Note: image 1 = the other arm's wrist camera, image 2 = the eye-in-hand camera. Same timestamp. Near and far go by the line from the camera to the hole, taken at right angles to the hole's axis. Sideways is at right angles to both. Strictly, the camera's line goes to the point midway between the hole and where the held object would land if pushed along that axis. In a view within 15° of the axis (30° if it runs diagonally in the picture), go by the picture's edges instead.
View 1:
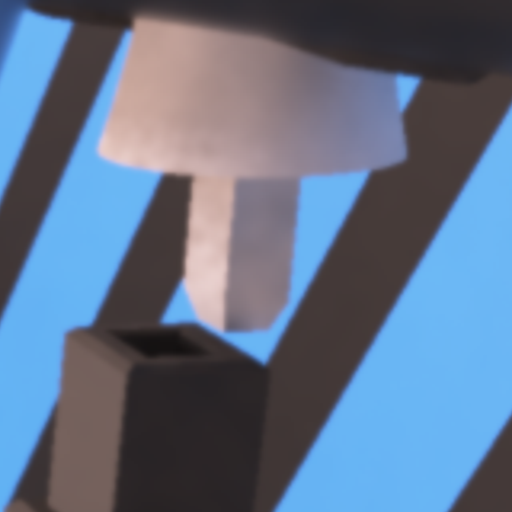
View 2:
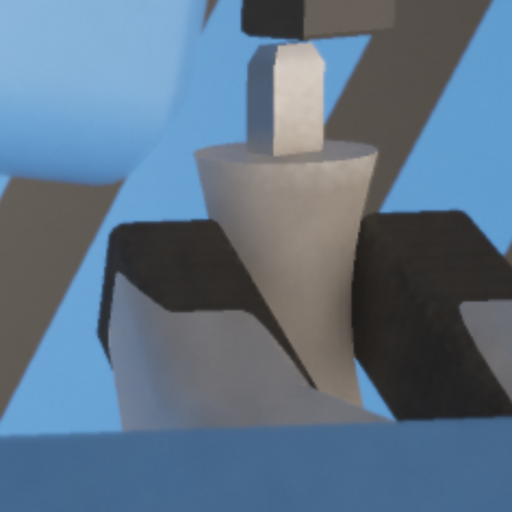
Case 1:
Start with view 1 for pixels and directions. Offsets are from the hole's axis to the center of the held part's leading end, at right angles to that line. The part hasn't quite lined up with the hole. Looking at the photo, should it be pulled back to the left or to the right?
It should be pulled back to the left.
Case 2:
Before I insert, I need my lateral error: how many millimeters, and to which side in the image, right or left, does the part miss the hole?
3 mm, right
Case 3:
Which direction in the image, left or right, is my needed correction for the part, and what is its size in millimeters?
Left, 3 mm
